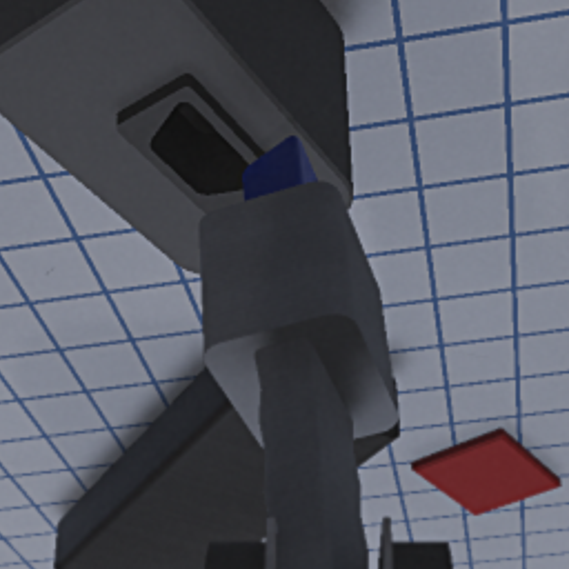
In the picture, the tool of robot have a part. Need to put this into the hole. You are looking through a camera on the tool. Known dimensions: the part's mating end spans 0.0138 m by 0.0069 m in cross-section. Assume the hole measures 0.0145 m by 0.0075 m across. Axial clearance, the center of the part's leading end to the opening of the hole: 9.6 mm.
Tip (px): [287, 190]
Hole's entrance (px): [201, 157]
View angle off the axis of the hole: 44.4°
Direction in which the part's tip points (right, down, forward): [-0.09, -0.86, 0.50]
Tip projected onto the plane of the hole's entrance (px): [285, 122]
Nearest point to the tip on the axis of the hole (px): [199, 224]
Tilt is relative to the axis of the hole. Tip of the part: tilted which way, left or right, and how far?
2.9° to the left
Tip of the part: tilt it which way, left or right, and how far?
2.9° to the right
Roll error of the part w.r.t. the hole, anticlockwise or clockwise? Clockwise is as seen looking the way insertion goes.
Clockwise
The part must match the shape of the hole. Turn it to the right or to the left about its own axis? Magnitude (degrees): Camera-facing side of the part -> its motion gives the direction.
Left, 15.6°
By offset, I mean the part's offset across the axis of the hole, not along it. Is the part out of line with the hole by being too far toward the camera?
Yes
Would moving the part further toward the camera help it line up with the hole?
No
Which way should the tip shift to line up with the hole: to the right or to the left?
Left
